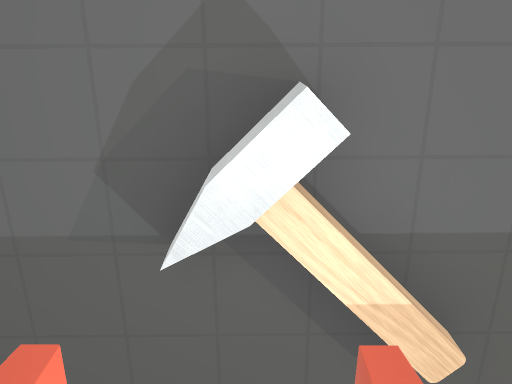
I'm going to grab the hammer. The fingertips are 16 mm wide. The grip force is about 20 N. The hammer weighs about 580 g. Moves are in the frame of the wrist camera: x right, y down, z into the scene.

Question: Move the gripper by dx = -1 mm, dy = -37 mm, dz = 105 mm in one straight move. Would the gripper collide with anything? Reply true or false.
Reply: true
